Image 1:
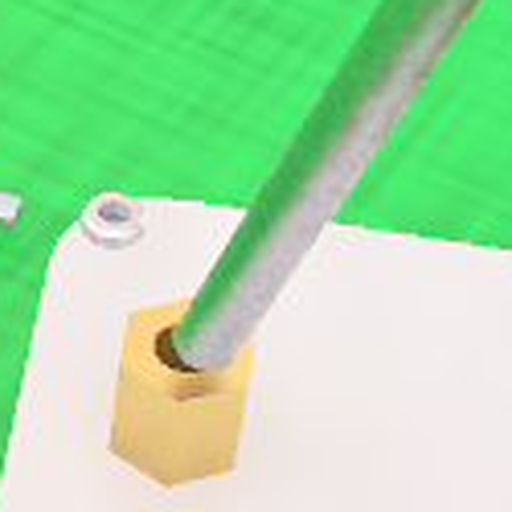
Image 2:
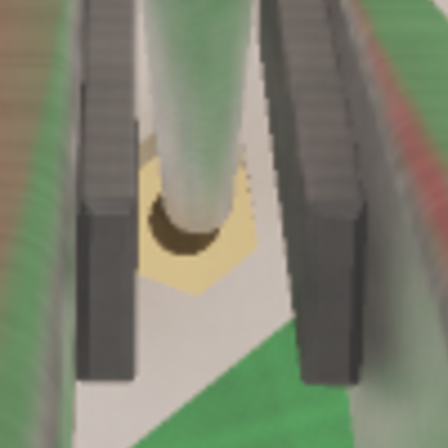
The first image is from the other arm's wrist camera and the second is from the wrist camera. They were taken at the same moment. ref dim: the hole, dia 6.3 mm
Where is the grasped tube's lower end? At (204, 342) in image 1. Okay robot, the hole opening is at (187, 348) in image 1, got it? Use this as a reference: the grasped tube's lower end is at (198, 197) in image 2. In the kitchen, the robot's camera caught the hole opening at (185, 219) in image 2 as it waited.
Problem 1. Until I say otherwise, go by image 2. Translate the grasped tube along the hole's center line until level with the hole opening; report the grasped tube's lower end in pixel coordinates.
(197, 189)
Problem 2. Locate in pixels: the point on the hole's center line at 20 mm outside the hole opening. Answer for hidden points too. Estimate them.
(188, 274)
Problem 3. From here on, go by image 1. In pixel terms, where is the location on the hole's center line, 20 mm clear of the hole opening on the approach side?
(213, 181)
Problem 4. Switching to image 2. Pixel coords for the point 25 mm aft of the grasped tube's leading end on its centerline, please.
(198, 163)
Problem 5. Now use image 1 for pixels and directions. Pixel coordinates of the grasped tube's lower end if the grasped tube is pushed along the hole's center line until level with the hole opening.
(200, 370)
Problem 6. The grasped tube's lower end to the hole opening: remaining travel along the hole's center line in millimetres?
3.6 mm
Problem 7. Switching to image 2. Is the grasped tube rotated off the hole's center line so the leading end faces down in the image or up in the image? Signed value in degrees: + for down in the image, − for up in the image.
18
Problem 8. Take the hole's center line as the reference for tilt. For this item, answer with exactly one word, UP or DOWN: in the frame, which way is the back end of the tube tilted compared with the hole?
UP
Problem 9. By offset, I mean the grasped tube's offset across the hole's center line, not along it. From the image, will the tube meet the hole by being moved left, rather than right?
Yes
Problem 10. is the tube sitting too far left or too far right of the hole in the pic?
too far right
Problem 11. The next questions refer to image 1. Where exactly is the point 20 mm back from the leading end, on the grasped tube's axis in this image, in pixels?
(285, 219)
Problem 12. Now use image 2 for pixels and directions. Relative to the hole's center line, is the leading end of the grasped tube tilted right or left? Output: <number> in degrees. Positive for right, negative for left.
1
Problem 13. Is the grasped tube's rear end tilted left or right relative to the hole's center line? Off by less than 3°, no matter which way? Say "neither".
neither
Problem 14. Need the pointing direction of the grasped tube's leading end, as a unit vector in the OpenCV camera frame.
[0.02, 0.27, 0.96]
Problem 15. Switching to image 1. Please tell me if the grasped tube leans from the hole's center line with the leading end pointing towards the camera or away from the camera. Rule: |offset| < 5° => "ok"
Away
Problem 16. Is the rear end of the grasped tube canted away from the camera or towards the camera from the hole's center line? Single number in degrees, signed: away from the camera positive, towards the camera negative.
-11
